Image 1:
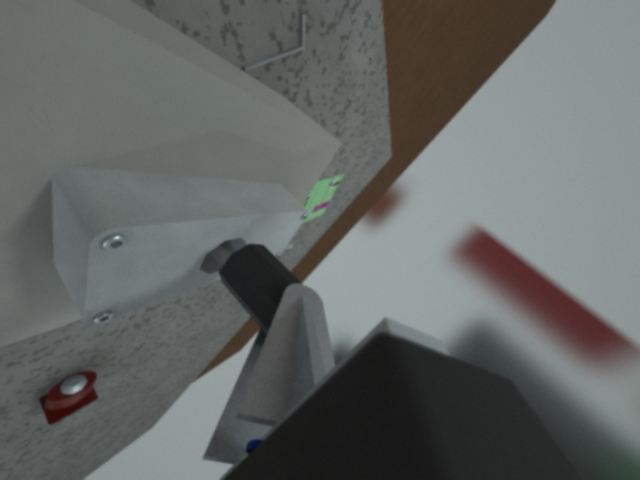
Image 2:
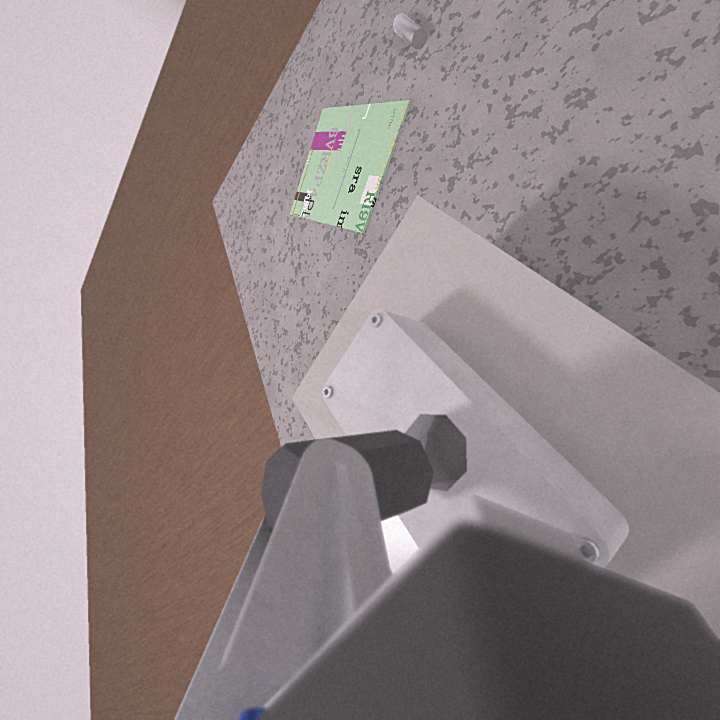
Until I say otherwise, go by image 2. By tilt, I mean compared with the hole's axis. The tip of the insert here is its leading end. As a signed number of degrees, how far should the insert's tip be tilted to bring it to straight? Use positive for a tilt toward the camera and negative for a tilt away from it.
-3.1°

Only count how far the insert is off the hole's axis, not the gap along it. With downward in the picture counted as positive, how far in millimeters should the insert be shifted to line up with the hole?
-4.9 mm

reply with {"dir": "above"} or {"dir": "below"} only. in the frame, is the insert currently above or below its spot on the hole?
{"dir": "below"}

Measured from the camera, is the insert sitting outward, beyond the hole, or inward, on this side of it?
Outward

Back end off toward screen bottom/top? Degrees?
Toward screen bottom, 2.4°

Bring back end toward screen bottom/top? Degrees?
Toward screen top, 2.4°
